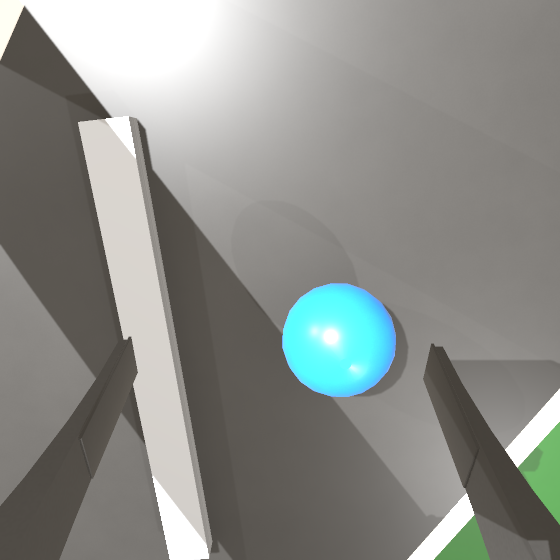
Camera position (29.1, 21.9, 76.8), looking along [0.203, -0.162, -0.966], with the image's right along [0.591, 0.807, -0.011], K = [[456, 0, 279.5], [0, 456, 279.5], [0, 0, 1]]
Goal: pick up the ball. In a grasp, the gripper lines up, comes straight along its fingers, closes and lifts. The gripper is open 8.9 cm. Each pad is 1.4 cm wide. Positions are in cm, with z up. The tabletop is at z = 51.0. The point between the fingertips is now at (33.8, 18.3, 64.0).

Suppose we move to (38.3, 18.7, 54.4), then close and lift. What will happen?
It's held firmly, and lifts cleanly.
